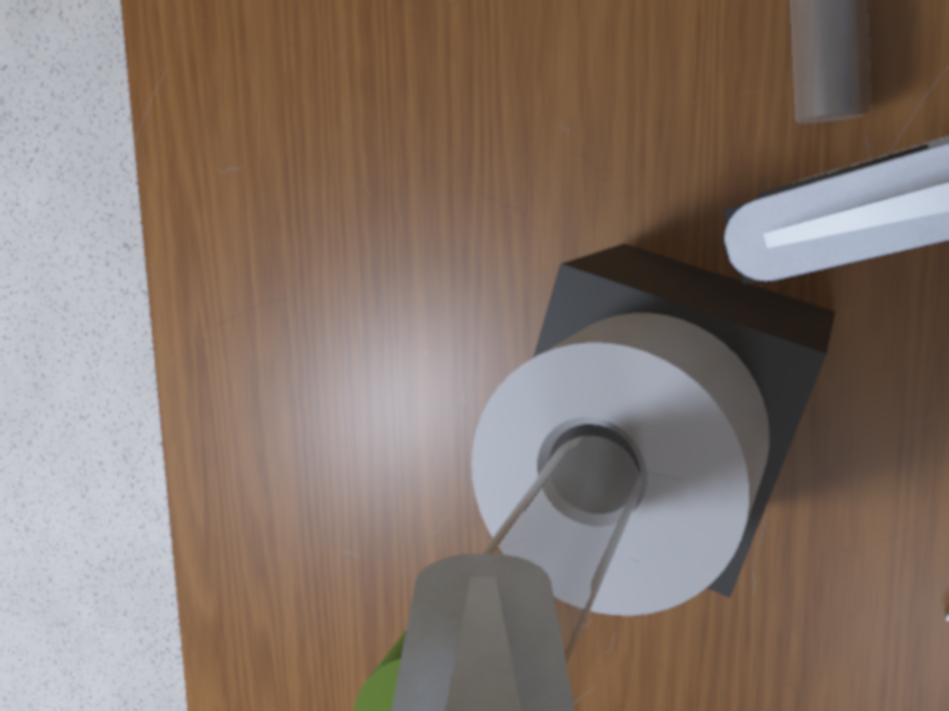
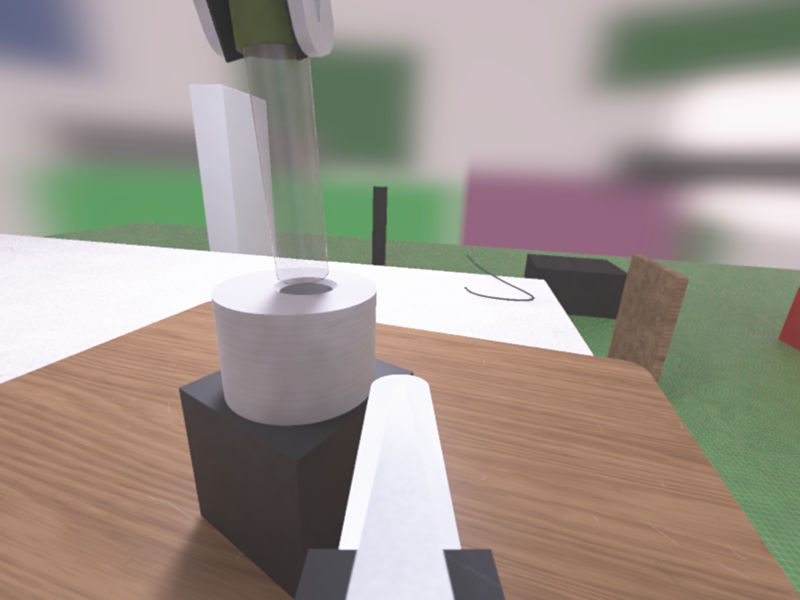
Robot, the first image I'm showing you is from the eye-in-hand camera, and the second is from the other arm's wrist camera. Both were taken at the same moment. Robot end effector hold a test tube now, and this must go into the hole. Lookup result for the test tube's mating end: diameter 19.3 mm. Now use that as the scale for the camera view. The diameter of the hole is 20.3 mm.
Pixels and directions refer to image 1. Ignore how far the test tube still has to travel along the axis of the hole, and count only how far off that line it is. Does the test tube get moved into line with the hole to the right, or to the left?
left
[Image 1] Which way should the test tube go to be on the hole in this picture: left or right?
left
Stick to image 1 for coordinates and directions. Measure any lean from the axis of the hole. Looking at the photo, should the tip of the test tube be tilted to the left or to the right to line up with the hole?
To the right.
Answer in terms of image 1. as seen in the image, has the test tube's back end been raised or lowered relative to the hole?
it's been lowered.
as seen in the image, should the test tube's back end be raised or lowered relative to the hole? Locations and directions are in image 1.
it should be raised.
